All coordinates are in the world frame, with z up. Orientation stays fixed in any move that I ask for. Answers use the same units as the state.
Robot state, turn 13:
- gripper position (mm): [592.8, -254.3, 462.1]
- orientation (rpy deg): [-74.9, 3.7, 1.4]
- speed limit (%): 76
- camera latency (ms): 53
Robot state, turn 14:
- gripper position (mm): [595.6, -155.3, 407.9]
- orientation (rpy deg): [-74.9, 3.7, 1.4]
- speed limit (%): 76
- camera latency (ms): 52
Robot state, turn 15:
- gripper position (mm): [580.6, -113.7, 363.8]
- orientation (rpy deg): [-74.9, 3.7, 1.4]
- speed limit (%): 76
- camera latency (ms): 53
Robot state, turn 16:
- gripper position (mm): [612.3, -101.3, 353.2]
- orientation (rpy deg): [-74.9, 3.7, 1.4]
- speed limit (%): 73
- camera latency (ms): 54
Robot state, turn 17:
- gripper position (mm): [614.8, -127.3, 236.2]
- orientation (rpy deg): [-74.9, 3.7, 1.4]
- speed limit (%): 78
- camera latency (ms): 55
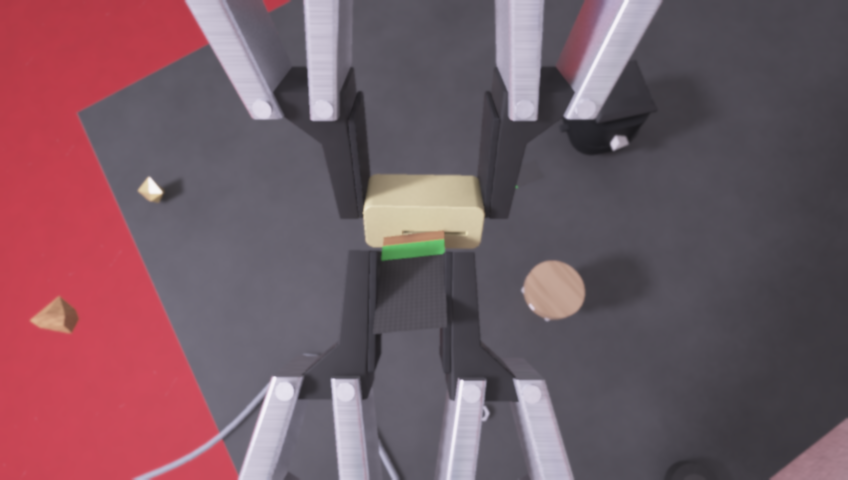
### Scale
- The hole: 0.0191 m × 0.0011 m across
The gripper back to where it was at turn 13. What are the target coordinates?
[592.8, -254.3, 462.1]
